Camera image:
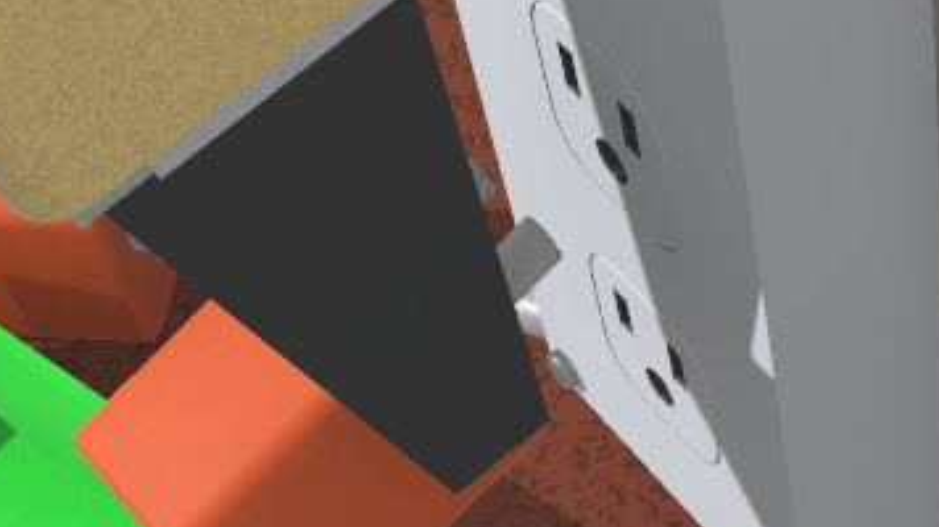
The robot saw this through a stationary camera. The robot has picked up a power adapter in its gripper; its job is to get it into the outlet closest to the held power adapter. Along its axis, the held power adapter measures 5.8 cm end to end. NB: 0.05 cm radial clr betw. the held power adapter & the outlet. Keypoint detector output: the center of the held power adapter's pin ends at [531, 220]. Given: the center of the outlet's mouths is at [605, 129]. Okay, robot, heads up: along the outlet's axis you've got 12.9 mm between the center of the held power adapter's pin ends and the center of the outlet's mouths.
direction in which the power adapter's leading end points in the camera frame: [0.71, -0.71, 0.02]
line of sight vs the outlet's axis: 72.4°
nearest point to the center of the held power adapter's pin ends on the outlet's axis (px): [518, 181]
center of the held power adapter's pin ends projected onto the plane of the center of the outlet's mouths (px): [616, 168]
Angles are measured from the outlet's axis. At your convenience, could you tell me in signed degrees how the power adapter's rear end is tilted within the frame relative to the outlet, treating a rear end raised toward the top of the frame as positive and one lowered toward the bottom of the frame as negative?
-13.1°
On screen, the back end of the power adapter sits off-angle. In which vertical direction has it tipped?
Down
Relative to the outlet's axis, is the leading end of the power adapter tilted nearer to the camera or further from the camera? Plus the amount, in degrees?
nearer, 13.2°
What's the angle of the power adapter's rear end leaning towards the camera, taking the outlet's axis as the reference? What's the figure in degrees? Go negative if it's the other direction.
-13.2
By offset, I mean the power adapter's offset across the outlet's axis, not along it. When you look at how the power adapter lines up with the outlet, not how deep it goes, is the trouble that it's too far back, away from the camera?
Yes
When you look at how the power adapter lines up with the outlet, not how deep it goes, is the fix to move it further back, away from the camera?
No
